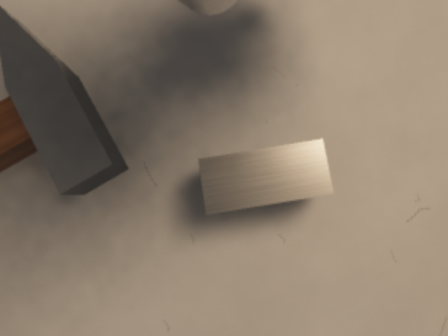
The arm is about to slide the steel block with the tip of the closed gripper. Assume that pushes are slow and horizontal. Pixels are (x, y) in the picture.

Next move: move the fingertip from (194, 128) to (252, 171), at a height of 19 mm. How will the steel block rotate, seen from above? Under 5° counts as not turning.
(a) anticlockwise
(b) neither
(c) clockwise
a
